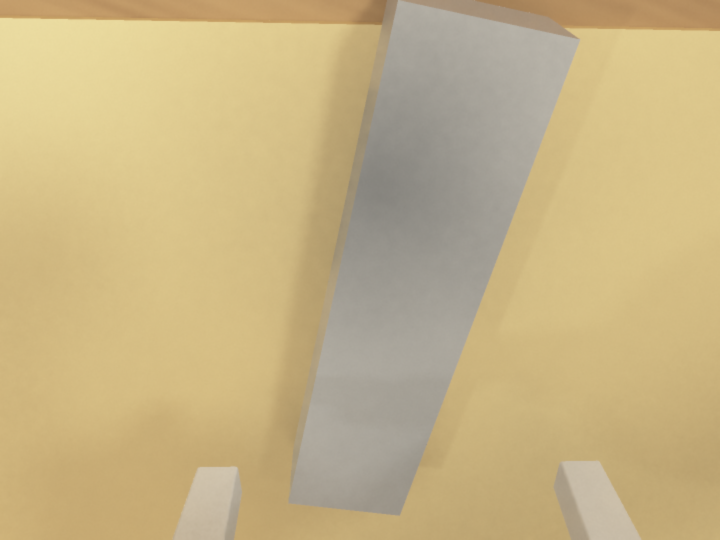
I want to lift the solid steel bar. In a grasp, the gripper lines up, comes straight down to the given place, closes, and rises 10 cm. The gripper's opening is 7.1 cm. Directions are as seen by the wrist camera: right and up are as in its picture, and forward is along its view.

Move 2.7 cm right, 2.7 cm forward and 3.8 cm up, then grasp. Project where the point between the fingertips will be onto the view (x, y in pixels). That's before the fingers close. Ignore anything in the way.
(493, 302)

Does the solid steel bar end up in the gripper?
No.

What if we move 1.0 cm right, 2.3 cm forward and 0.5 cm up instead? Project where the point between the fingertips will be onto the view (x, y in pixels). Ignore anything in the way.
(431, 429)

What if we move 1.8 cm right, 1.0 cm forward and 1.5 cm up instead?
(473, 401)
